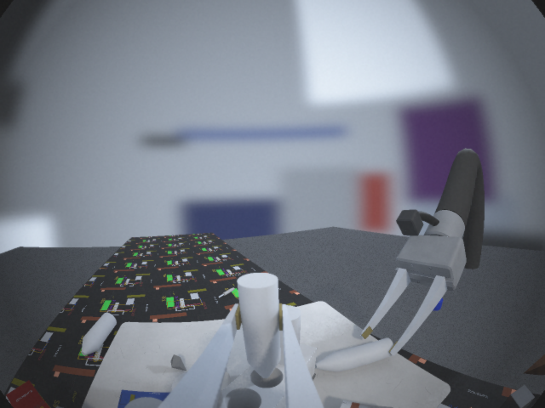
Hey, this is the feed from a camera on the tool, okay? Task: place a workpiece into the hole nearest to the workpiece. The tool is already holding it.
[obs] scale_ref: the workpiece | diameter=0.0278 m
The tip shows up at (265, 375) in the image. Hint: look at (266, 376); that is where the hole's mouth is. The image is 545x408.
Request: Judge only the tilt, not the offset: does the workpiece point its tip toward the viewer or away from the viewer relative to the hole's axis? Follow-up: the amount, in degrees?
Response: 0°
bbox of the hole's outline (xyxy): [250, 365, 283, 388]
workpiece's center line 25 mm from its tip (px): (263, 357)
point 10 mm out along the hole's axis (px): (266, 369)
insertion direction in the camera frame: [0.02, 1.00, 0.03]
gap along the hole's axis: 2.0 mm
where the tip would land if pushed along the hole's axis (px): (265, 377)
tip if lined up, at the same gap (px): (266, 375)
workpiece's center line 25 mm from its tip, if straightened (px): (264, 357)
